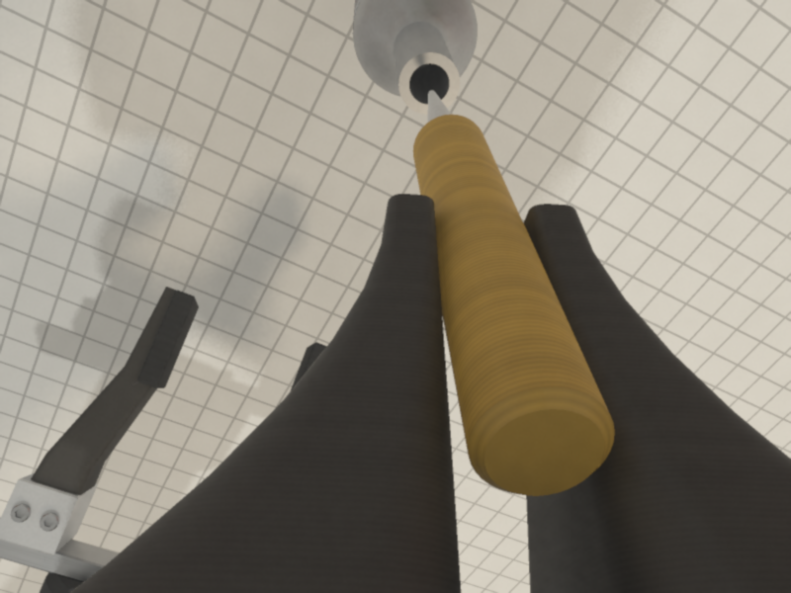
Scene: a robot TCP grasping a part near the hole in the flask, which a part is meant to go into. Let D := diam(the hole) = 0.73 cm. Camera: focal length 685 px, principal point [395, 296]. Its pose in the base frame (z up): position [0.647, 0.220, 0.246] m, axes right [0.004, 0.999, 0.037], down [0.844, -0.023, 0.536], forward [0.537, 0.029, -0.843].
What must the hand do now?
It's lined up and straight, so push it straight in.
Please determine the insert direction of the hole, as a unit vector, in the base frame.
[0.00, 0.00, -1.00]
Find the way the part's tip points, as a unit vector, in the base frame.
[0.00, -0.01, -1.00]
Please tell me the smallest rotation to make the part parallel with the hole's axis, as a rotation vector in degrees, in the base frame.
[0, 0, 0]
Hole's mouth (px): [429, 84]
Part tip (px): [431, 93]
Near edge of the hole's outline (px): [423, 64]
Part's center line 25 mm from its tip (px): [447, 144]
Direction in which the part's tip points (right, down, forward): [-0.04, -0.54, 0.84]
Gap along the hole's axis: 5.8 mm
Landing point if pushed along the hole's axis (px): [429, 84]
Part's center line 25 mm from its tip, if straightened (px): [446, 144]
